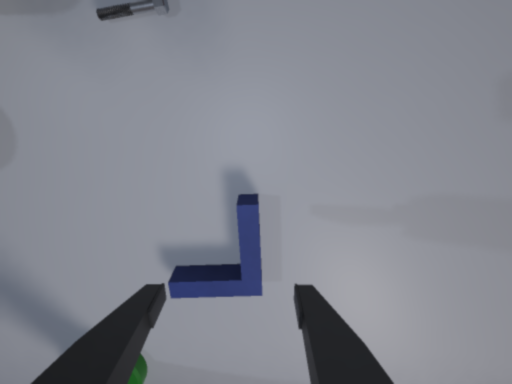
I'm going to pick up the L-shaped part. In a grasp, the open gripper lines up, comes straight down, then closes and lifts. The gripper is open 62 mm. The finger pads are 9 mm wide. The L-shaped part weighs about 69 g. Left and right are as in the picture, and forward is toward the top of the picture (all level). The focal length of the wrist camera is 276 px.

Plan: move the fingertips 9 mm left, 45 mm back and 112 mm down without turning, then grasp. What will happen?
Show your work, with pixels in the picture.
Open fingertips: [199, 248] and [267, 248]
Their height above the table: 15 mm
Way in: clear.
The fingers overlap it by 11 mm from their tips.
Width at the pads: 18 mm
Once gripped, the pads press on it about 5° from head-on.
Weight: about 69 g
Center of mass: [232, 260], 23 mm horizontally from the middle of where it's gripped
The pads can hold that.
Answer: It's held firmly, and lifts cleanly.

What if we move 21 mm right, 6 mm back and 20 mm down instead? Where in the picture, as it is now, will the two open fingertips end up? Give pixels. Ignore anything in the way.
[215, 276] and [326, 276]

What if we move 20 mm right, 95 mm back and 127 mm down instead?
[234, 283] and [294, 283]

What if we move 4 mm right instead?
[174, 290] and [302, 291]

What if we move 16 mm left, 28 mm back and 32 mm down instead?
[161, 292] and [260, 293]

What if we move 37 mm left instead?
[90, 290] and [218, 290]

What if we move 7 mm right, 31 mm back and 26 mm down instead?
[196, 303] and [298, 303]

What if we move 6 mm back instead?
[167, 300] and [293, 301]

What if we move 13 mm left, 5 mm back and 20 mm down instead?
[154, 273] and [265, 274]
